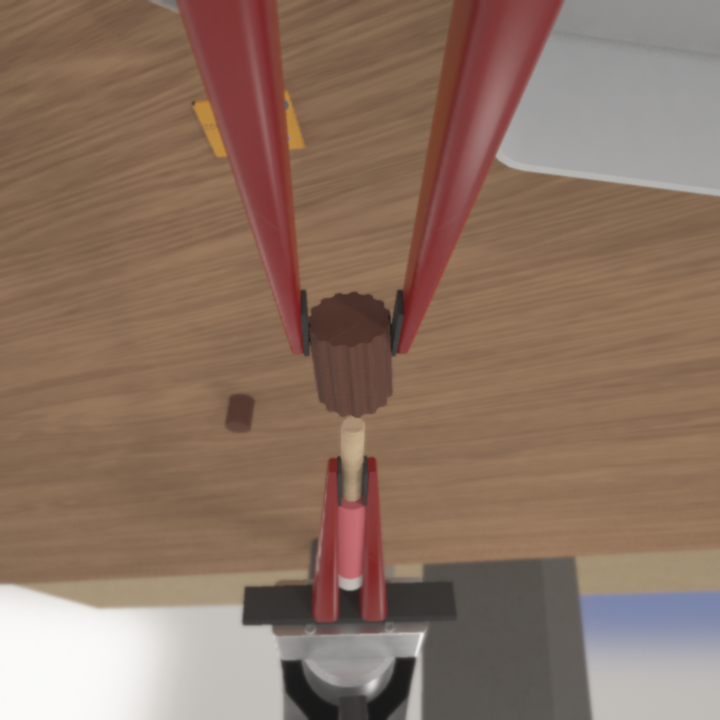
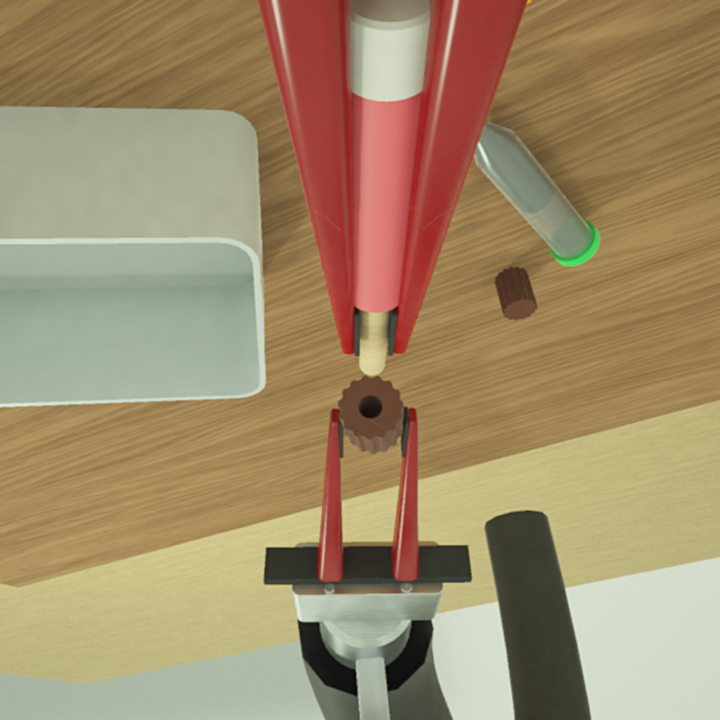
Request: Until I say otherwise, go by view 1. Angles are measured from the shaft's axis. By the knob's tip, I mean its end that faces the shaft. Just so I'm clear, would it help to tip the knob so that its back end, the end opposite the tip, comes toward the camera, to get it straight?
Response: Yes
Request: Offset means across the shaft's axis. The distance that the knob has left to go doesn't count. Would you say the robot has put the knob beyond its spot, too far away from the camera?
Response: No
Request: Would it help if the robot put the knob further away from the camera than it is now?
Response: Yes
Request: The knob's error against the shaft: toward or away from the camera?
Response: Toward
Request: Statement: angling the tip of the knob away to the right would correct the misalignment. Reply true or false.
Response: false
